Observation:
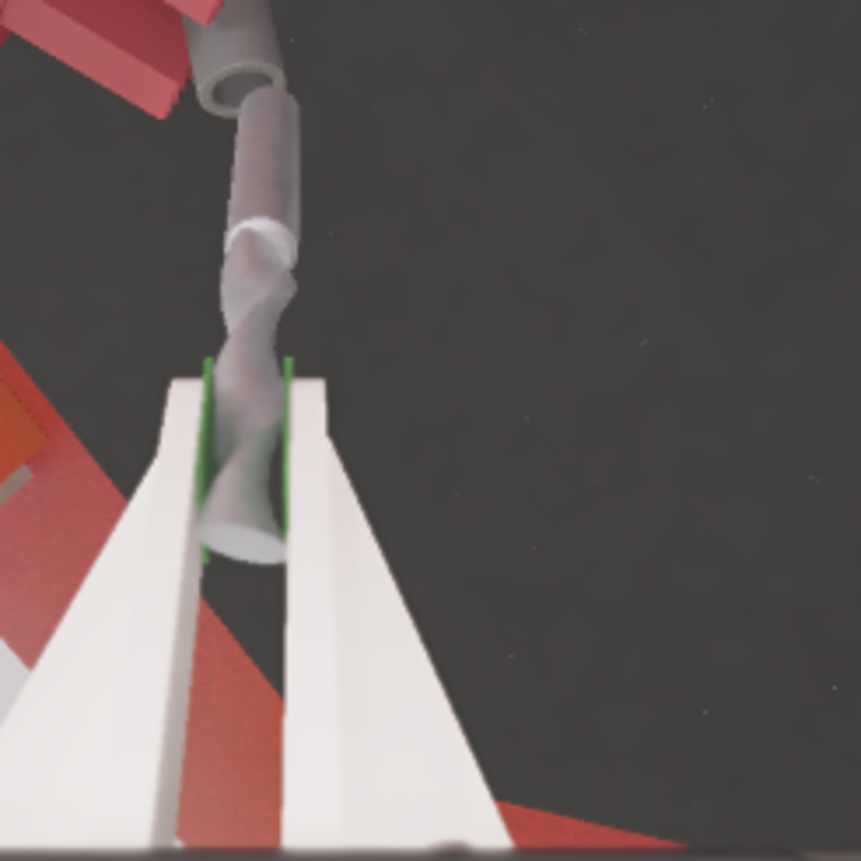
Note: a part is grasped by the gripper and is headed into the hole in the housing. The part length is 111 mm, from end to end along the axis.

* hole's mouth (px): (243, 91)
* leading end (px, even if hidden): (270, 112)
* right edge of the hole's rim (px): (273, 84)
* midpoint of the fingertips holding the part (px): (251, 405)
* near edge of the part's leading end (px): (267, 89)
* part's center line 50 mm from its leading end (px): (261, 255)
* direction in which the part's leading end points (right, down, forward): [0.00, -0.64, 0.77]
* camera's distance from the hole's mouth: 22.5 cm
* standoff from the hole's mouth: 0.58 cm
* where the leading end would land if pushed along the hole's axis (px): (263, 86)
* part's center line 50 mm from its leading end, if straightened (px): (326, 361)

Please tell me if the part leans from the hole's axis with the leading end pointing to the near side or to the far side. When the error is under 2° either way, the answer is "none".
far side

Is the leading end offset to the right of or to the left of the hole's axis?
right

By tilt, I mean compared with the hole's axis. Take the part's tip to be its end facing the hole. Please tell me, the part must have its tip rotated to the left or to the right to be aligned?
To the left.
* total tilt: 34°
